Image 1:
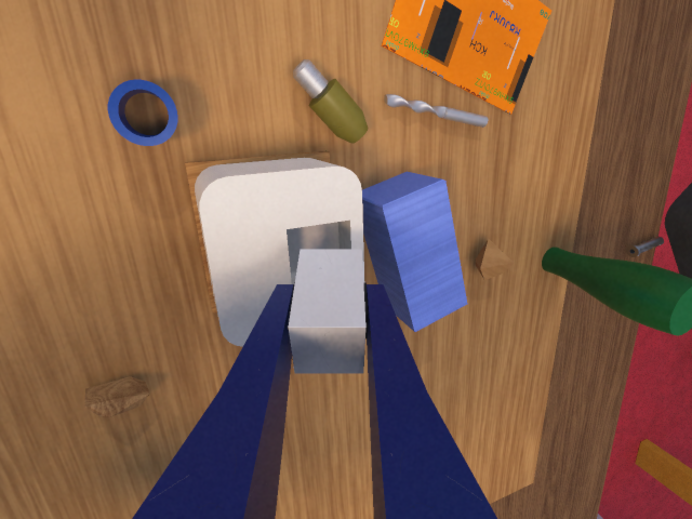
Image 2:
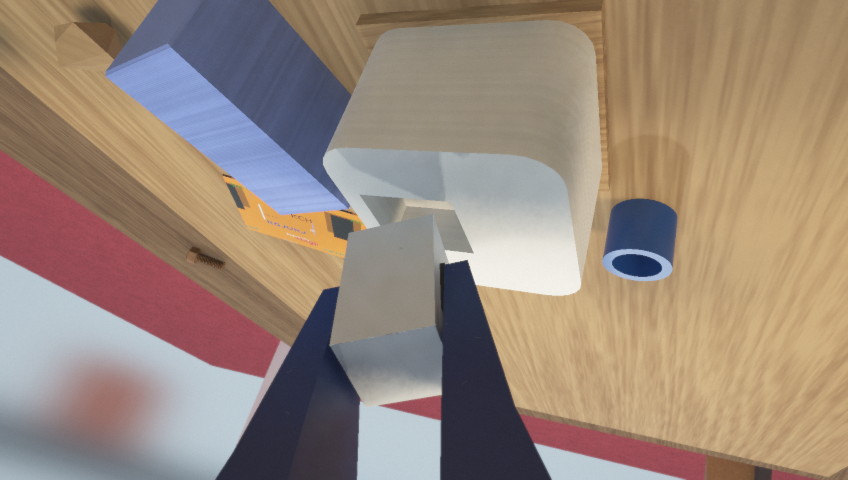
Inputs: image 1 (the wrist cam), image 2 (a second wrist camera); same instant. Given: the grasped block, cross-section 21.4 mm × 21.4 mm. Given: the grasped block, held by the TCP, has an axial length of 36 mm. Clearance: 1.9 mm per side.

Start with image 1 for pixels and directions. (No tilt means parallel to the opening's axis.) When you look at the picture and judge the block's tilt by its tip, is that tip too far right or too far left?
The tip is too far right.
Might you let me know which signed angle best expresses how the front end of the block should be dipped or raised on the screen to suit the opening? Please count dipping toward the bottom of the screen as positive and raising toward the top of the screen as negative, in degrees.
+19°
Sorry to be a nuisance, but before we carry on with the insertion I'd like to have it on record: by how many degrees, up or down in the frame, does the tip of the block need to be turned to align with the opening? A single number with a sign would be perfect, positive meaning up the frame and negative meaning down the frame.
-19°
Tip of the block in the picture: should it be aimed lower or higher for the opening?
lower
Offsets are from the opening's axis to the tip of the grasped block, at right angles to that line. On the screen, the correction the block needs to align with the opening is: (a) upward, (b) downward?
(a) upward
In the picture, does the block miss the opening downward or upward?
It misses downward in the picture.
